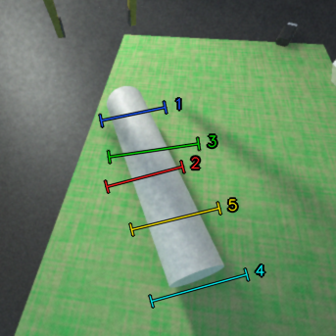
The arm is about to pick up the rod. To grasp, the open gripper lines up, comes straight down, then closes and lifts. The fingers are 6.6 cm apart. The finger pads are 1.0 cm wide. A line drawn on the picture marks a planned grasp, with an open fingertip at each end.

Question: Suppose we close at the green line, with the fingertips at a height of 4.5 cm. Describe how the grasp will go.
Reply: The fingers miss it, and close on air.
